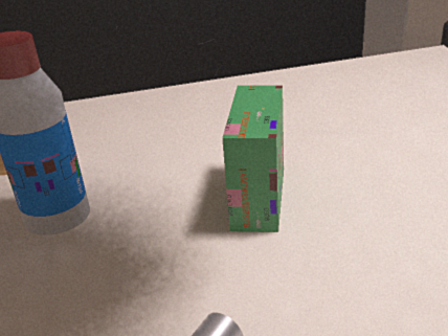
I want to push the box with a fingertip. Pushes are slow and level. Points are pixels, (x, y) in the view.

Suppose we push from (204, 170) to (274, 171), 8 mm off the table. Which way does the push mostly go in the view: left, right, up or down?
right

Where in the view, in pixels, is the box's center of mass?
(257, 156)

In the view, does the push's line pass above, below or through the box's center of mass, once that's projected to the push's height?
Above it

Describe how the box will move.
It slides, and turns clockwise by about 25° (seen from above).
